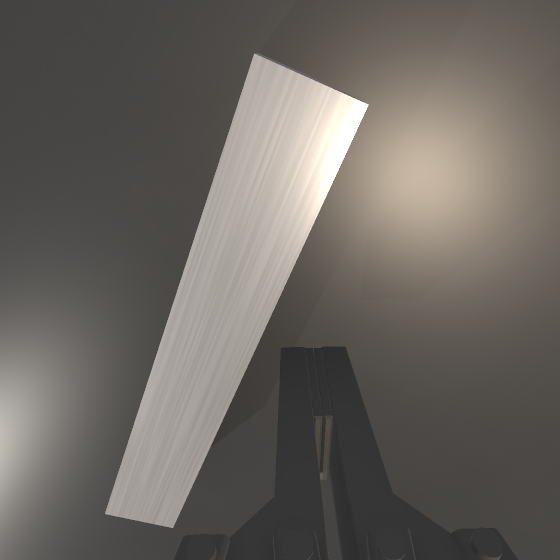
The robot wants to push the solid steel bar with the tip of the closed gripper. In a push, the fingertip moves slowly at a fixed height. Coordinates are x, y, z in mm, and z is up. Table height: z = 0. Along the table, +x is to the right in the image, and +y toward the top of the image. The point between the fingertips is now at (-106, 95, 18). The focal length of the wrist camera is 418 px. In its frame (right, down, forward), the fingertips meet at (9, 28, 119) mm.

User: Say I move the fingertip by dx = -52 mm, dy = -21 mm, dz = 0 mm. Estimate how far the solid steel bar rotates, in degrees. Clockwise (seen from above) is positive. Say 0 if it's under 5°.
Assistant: 21
